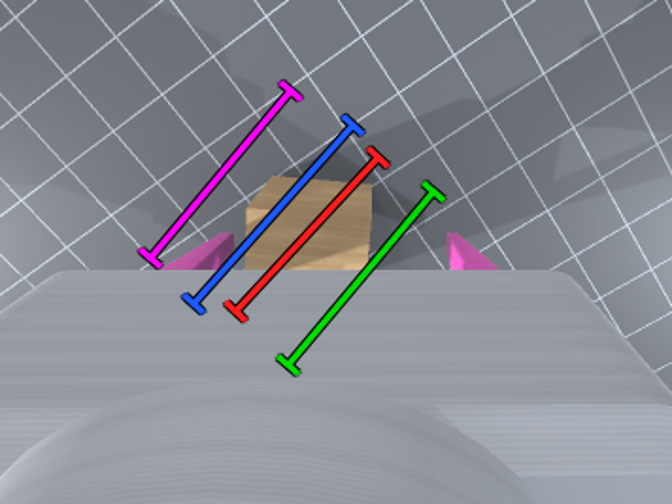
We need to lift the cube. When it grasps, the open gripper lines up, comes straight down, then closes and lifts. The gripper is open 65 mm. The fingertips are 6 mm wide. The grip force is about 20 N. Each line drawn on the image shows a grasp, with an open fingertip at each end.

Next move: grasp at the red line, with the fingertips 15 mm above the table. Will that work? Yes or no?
Yes
